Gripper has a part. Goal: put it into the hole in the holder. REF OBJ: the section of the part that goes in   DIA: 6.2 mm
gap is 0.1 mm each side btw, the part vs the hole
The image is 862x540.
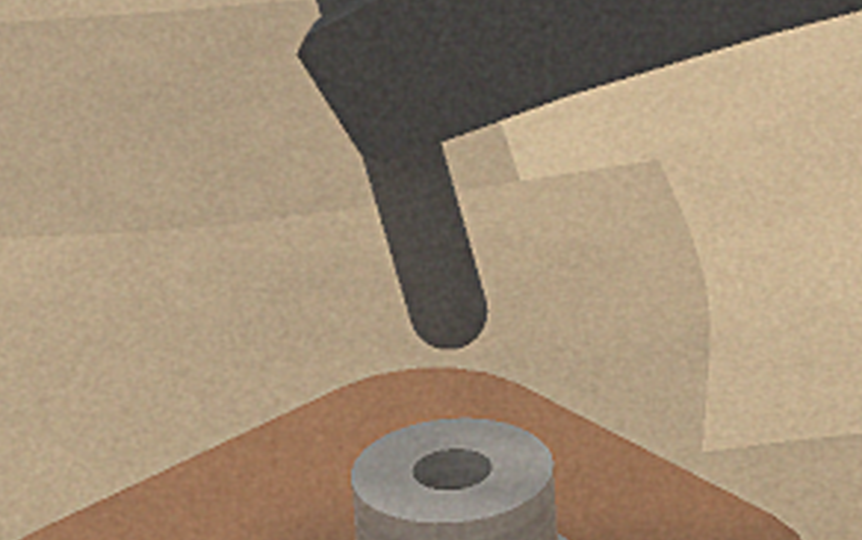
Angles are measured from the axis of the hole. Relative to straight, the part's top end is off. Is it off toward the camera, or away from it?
away

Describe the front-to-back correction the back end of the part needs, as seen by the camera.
Leaning toward the camera

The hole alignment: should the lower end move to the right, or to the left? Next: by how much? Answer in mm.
Left, 1.2 mm

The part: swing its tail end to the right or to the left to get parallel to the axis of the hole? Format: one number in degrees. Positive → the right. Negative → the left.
10.9

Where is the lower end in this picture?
[458, 344]

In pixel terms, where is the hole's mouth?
[452, 469]

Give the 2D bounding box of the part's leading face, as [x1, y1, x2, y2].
[440, 335, 475, 353]

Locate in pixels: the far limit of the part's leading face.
[457, 336]

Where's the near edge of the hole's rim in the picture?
[453, 490]

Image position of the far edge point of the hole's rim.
[450, 449]

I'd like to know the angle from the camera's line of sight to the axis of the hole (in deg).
59.0 deg

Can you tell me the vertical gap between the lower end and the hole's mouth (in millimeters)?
11.8 mm

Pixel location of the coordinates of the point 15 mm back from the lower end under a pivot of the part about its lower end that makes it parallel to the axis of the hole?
[446, 176]

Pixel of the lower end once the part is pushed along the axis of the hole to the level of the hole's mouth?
[466, 471]
